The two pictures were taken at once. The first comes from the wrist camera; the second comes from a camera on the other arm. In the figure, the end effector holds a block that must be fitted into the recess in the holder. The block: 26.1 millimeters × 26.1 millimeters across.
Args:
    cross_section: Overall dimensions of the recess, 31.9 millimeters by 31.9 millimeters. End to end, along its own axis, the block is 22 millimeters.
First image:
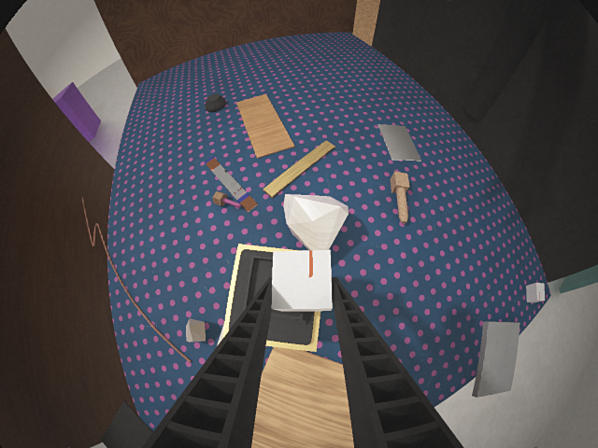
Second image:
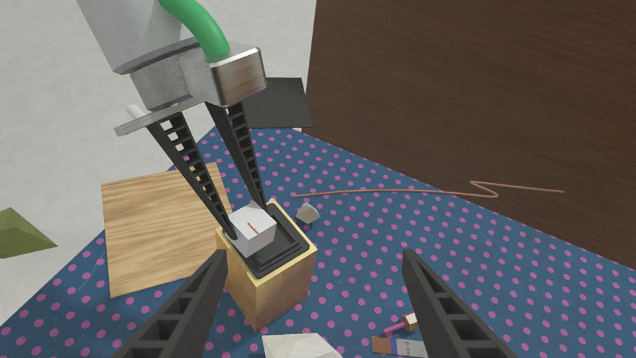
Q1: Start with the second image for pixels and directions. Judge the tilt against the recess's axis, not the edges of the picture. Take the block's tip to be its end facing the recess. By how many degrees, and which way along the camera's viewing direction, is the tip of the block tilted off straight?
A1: 3° toward the camera

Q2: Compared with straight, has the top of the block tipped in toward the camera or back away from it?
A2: It has tipped 3 degrees back away from the camera.

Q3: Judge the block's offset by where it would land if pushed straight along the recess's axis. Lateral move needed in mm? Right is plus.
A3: 14.7 mm

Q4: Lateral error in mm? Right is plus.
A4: -14.7 mm

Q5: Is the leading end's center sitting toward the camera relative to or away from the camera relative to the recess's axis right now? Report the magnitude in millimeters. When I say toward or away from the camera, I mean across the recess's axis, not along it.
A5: 9.8 mm toward

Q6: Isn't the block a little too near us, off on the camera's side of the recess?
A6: Yes

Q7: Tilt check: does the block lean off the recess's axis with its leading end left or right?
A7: Left

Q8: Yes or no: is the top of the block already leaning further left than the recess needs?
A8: no

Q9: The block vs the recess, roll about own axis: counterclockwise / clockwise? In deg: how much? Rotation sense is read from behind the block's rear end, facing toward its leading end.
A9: 6° counterclockwise
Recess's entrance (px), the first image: (275, 286)
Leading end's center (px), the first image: (305, 286)
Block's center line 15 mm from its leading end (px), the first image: (302, 281)
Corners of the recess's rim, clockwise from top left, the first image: (253, 257), (305, 263), (299, 316), (245, 309)
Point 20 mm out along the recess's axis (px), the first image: (271, 280)
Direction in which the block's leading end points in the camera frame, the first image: [0.10, 0.35, 0.93]
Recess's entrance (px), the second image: (268, 236)
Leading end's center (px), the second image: (249, 238)
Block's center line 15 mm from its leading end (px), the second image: (250, 225)
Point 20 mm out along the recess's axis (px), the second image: (268, 222)
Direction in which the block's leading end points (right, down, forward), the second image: [-0.19, 0.70, 0.69]
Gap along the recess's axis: 12.9 mm
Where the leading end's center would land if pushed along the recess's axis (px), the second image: (249, 247)
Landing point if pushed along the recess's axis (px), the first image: (305, 289)
